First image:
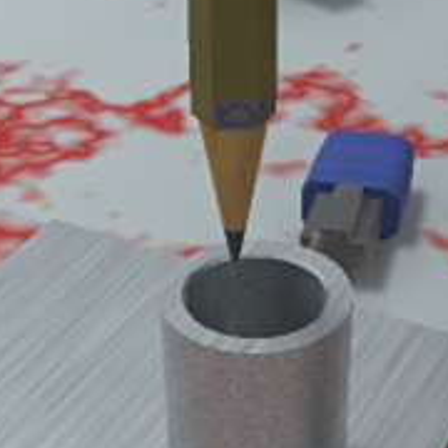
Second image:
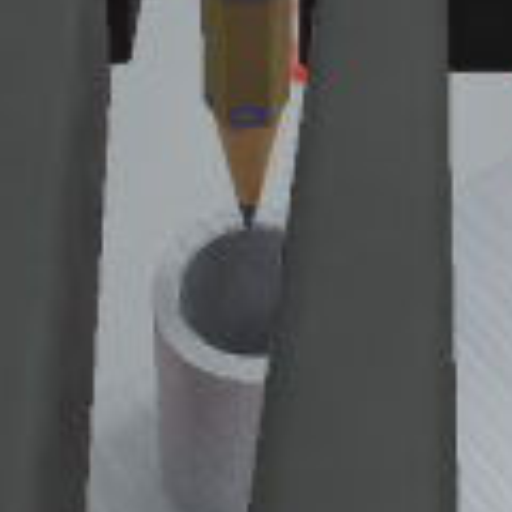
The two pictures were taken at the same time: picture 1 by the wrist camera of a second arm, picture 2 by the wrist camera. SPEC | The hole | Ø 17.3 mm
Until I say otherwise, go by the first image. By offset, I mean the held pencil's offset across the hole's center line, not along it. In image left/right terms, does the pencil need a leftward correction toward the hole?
No

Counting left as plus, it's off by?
2.5 mm

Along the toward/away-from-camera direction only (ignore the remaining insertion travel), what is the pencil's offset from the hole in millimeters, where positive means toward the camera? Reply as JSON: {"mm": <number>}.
{"mm": 2.2}

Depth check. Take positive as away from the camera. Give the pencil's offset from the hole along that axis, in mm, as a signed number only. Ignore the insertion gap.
-2.2

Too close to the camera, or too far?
Too close.
